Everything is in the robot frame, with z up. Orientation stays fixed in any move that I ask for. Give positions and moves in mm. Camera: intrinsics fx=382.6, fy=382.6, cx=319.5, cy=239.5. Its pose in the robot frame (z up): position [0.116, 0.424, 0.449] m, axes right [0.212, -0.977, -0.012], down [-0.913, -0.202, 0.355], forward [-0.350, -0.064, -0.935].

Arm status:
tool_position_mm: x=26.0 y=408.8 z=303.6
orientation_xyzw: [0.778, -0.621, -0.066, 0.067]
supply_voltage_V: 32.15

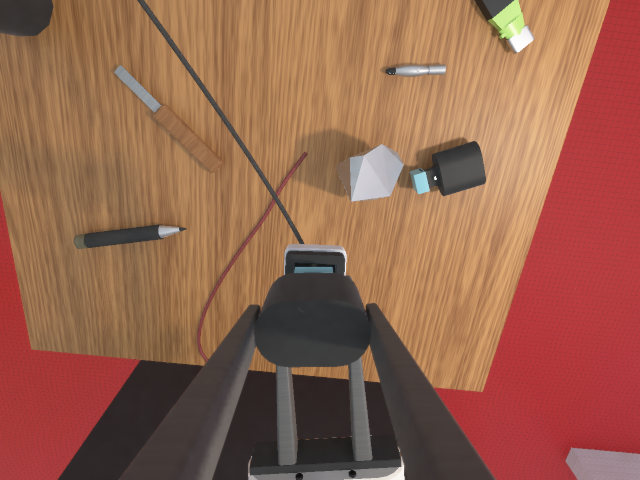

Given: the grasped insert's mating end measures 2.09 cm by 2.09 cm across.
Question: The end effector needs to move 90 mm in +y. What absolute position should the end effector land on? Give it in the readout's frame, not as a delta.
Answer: x=26.0 y=498.8 z=303.6
